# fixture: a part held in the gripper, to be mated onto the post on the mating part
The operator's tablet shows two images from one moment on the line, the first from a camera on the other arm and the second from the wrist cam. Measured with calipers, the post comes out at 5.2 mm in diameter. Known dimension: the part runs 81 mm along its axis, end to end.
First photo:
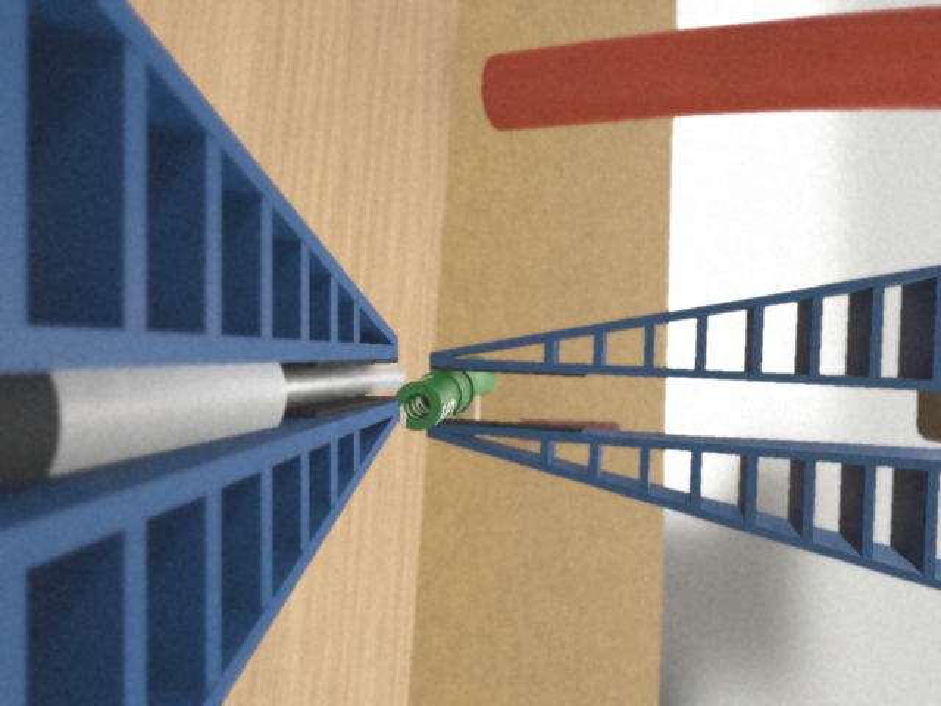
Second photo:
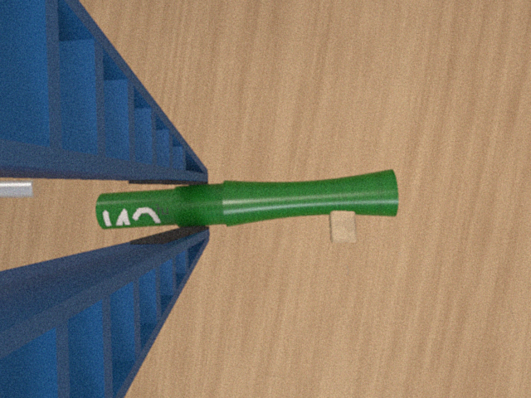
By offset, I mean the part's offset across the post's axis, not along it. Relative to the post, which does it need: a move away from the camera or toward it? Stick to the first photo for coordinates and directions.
toward
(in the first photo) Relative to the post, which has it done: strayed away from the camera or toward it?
away
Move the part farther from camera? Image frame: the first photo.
No
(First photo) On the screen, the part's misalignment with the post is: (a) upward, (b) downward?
(b) downward
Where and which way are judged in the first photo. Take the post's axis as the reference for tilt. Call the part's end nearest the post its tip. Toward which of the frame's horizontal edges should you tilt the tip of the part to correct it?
Toward the top edge
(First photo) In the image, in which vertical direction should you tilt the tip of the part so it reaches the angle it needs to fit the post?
Up
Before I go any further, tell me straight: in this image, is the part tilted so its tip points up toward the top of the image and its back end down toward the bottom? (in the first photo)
No
